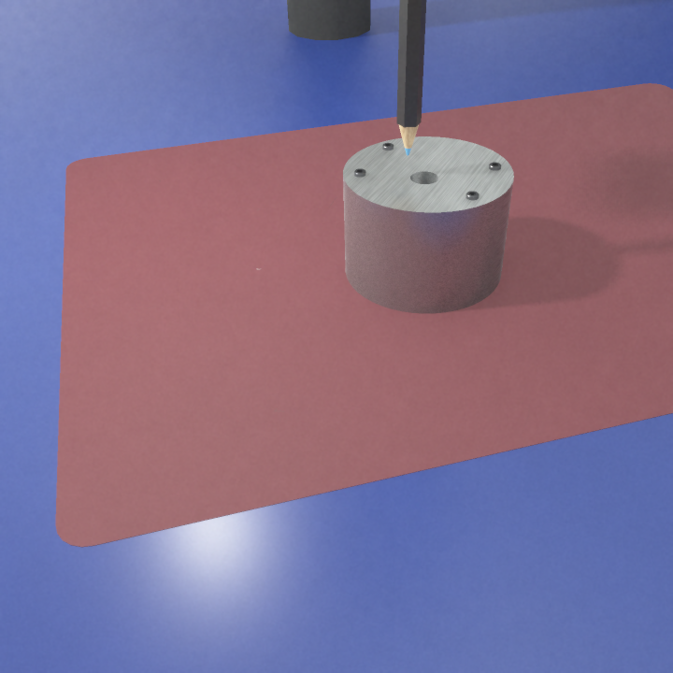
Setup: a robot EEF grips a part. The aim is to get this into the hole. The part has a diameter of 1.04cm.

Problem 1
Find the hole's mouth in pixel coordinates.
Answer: (424, 177)

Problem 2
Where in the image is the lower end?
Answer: (407, 154)

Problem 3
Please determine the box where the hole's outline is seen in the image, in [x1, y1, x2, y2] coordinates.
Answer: [410, 171, 438, 184]

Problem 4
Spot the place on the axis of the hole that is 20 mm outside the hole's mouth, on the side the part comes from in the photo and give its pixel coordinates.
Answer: (426, 134)

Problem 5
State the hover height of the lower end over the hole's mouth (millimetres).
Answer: 9.6

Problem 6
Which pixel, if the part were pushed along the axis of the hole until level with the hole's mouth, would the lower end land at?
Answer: (407, 175)

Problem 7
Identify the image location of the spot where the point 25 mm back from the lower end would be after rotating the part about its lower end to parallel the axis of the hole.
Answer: (409, 98)

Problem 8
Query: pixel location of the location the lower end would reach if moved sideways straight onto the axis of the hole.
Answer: (425, 157)

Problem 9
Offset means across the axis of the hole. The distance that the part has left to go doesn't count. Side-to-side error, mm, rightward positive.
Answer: -7.7 mm

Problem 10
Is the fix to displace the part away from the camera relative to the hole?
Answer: No

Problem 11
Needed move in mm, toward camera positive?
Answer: 2.1 mm
